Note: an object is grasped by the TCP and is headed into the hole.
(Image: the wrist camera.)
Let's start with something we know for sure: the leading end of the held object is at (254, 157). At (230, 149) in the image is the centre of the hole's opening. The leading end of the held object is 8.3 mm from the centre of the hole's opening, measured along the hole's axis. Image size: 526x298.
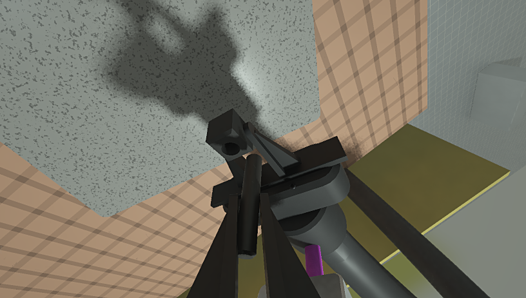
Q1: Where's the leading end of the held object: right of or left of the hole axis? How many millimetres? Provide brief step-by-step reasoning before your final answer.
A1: Tip at (254, 157), hole at (230, 149)
Gap along the axis ≈ 8.3 mm
Pushed straight in, it lands at (253, 147)
Its miss has a component of 23.0 px right
Scale that way ≈ 1.59 px/mm
Offset = 23.0 / 1.59 = 14.5 mm
So: 14.5 mm right

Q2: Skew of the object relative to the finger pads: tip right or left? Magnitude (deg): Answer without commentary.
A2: 7° right

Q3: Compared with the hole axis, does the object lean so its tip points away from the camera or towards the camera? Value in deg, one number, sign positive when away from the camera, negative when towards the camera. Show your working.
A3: If it were straight, the object would be seen about 50° from end-on
It's seen about 50° from end-on
Its back end leans 50 - 50 = 0°
So: 0

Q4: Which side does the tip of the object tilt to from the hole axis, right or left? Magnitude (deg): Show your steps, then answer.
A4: Tip at (254, 157)
50 mm back along its center line: (245, 245)
If it were straight, that would be at (260, 245)
The difference has a component of 14.2 px left
At about 2.31 px/mm, that's 14.2 / 2.31 = 6.1 mm
Its back end leans asin(6.1 / 50) = 7° that way, so its tip points right
So: 7° right

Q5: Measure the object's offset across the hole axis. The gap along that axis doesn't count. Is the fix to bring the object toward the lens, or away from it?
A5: Away from the lens, 1.4 mm.

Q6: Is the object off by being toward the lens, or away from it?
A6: Toward the lens, 1.4 mm.

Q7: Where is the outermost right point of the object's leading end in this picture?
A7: (260, 158)

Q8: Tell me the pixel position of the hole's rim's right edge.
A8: (240, 149)

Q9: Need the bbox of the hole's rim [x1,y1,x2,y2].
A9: [221, 142, 240, 155]

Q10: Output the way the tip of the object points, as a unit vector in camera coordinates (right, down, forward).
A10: [0.09, -0.73, 0.68]
